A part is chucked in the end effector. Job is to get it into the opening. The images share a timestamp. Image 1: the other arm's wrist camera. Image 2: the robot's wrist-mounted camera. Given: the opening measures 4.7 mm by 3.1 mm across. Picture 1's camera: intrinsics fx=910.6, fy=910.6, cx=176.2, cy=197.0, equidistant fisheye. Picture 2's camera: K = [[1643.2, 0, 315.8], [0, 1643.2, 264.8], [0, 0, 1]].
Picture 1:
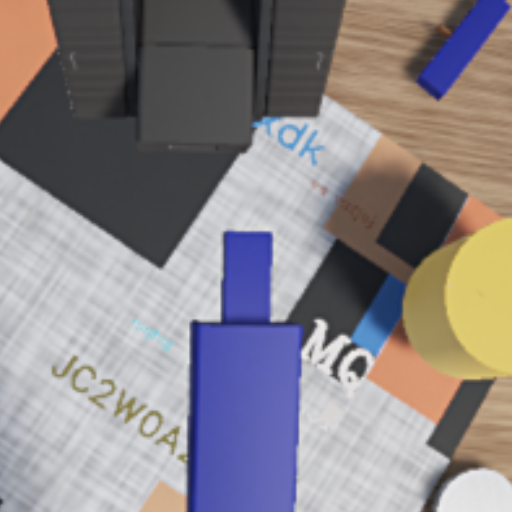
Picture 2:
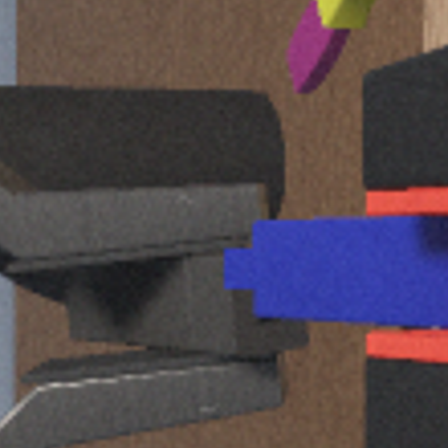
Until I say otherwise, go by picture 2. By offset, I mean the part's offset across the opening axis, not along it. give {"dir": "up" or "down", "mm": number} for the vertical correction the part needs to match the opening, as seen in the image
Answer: {"dir": "down", "mm": 3.6}

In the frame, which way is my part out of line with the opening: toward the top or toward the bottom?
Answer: top

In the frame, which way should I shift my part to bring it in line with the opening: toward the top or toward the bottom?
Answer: bottom

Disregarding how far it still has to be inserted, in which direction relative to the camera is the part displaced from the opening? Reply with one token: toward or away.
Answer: toward

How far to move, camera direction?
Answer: 9.8 mm away from the camera.

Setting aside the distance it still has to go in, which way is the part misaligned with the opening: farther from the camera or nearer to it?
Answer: Nearer
